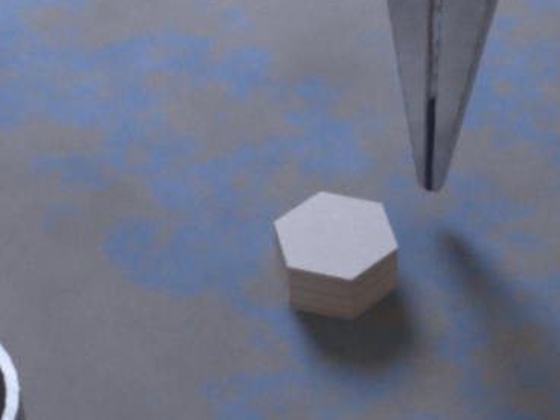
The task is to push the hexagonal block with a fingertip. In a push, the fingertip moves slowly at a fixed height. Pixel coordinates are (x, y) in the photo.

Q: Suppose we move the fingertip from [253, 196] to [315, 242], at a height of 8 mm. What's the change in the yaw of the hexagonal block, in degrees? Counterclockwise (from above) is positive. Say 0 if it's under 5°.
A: 0
